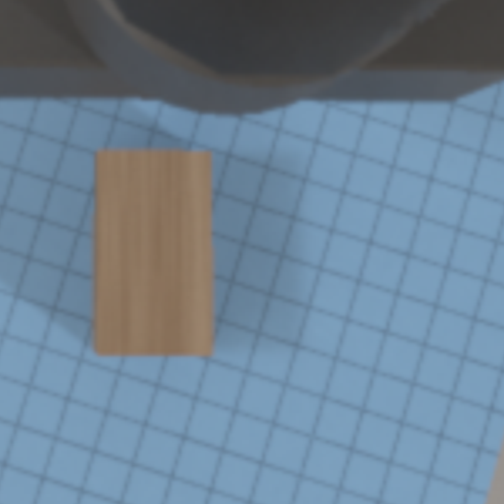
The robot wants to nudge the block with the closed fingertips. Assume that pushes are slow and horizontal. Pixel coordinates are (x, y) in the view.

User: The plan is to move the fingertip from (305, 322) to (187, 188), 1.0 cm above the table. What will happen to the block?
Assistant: It slides, and turns counterclockwise by about 25° (seen from above).
